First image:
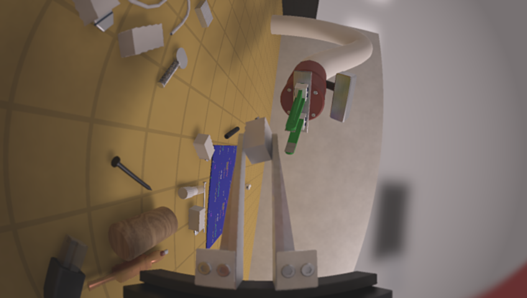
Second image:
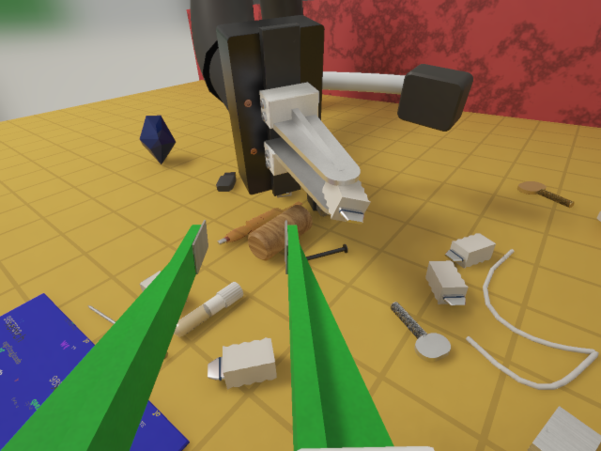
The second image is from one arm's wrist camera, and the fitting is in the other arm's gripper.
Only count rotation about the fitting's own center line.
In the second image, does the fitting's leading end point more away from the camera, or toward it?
toward
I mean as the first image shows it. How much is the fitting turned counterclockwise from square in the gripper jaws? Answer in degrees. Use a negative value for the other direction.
19
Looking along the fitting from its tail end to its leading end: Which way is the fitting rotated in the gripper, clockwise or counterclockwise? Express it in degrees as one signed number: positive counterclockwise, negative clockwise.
19
